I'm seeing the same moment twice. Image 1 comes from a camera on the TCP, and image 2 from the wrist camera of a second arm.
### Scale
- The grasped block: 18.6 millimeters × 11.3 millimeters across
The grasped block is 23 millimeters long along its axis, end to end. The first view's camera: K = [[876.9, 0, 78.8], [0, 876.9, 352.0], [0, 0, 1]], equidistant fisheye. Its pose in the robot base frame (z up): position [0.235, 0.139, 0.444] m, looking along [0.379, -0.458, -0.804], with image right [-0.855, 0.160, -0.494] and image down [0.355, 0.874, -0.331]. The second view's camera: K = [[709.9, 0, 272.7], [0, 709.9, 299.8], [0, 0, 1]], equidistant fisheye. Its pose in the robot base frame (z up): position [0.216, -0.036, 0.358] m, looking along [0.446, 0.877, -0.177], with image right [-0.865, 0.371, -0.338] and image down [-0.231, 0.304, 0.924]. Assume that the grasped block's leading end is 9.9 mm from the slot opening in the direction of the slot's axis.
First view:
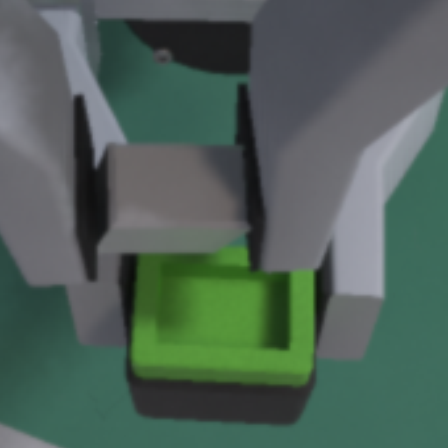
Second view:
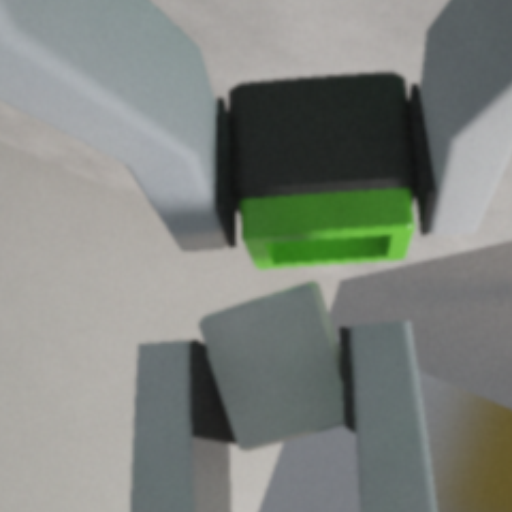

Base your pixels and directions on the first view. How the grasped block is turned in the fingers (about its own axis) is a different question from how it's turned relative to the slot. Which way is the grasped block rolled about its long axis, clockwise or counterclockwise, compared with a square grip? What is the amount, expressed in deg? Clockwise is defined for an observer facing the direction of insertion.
Clockwise, 2°
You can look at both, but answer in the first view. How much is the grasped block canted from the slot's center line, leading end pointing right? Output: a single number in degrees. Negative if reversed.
-12
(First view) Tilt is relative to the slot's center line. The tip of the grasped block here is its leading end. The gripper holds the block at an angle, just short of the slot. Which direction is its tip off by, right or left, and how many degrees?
Left, 12 degrees
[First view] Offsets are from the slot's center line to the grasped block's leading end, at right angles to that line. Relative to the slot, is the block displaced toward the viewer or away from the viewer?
Away from the viewer
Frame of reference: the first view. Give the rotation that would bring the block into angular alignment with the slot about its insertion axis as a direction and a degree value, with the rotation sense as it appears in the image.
clockwise 7 deg
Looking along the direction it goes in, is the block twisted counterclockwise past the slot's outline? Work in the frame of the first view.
Yes.
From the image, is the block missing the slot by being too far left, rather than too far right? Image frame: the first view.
Yes
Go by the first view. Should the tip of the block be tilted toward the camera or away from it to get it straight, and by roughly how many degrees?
Toward the camera, 16°
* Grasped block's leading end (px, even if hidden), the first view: [151, 218]
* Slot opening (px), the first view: [224, 305]
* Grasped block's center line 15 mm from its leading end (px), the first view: [170, 196]
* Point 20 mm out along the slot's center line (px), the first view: [227, 251]
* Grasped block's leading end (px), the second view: [258, 298]
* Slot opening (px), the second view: [329, 250]
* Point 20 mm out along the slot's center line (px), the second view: [336, 363]
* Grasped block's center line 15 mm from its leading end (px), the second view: [287, 386]
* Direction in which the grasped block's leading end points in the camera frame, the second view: [-0.30, -0.95, -0.03]
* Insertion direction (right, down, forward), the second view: [-0.05, -0.98, 0.21]
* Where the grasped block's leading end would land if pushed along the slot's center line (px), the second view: [256, 238]
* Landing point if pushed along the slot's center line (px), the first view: [155, 245]
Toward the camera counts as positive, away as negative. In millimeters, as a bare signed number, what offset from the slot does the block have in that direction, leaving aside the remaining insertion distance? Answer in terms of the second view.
9.2
